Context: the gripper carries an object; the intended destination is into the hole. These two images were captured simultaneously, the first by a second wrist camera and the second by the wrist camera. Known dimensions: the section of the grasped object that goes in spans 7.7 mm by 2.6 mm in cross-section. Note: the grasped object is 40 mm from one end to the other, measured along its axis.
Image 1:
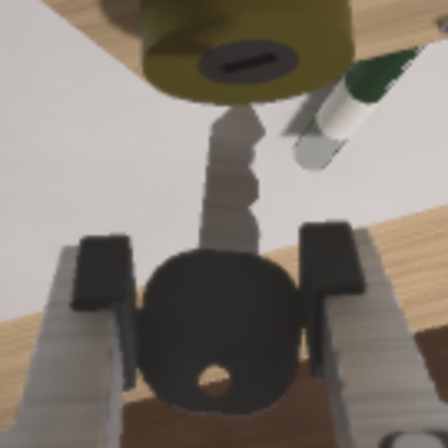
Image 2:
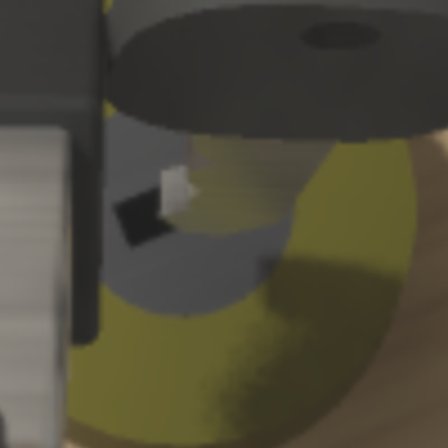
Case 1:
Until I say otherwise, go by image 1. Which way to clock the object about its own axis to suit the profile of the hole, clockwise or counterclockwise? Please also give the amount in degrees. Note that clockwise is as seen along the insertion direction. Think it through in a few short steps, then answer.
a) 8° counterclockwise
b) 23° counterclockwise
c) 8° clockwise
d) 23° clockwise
Across its tip, its midline runs from (234, 107) to (252, 109)
Matched to the hole, that would run from (235, 109) to (251, 108)
So it's rolled about 23° clockwise
So: b

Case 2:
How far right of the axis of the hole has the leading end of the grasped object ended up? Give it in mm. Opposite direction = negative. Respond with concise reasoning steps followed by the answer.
Tip at (243, 108), hole at (248, 63)
Gap along the axis ≈ 7.5 mm
Pushed straight in, it lands at (239, 55)
Its miss has a component of 8.2 px left
Scale that way ≈ 7.53 px/mm
Offset = 8.2 / 7.53 = 1.1 mm
So: -1.1

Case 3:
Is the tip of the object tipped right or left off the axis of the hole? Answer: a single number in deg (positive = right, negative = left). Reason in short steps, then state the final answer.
Tip at (243, 108)
30 mm back along its center line: (219, 335)
If it were straight, that would be at (258, 334)
The difference has a component of 39.3 px left
At about 8.0 px/mm, that's 39.3 / 8.0 = 4.9 mm
Its rear end leans asin(4.9 / 30) = 9° that way, so its tip points right
So: 9

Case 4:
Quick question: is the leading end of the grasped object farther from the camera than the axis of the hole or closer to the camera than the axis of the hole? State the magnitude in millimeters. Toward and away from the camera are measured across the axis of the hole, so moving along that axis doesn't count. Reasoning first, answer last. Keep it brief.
Image 1: tip at (243, 108), hole at (248, 63)
Image 2: tip at (204, 211), hole at (181, 201)
Let g be the gap along the axis, d the offset away from image 1's camera, and s the offset to the right in image 1
s ≈ -1.1 mm
In image 1 it looks 5.7 mm out along the axis: 0.91 g + 0.42 d = 5.7
In image 2 it looks -0.5 mm out along the axis: 0.24 g + 0.97 d - 0.1 s = -0.5
Solving: g = 7.4 mm, d = -2.5 mm
So: closer, 2.5 mm

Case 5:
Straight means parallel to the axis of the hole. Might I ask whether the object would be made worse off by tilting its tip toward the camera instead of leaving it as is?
Yes

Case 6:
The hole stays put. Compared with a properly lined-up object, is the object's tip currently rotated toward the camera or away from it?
The tip is rotated 3° toward the camera.
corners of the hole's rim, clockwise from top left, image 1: (216, 66), (272, 51), (280, 60), (225, 73)
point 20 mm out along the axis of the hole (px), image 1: (258, 205)
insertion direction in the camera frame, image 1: [-0.06, -0.97, 0.22]
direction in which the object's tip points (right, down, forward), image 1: [0.10, -0.98, 0.17]
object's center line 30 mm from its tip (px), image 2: (314, 40)
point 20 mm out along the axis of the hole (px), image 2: (188, 114)
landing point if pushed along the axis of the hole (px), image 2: (201, 241)
